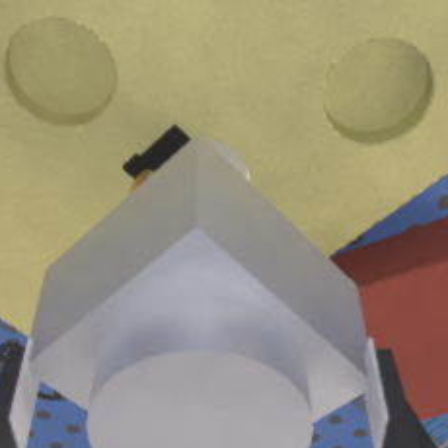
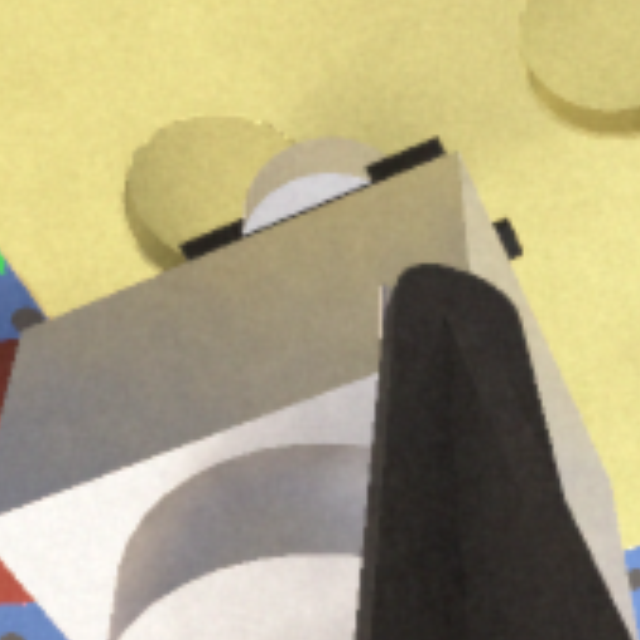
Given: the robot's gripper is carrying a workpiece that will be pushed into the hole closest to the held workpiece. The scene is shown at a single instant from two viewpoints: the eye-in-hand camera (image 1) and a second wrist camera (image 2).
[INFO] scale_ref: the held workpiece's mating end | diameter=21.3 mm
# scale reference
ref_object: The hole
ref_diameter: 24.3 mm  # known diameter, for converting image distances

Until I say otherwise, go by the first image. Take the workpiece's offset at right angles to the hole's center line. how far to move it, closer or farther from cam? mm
farther, 12.6 mm

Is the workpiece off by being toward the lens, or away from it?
Toward the lens, 12.6 mm.

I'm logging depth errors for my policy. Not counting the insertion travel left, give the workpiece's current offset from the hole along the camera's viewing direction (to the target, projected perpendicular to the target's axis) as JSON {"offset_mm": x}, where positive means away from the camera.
{"offset_mm": -12.6}

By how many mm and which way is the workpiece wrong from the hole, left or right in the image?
4.0 mm left

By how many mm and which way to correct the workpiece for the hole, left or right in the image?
4.0 mm right

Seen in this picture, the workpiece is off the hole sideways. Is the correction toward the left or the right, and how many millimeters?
Toward the right, 4.0 mm
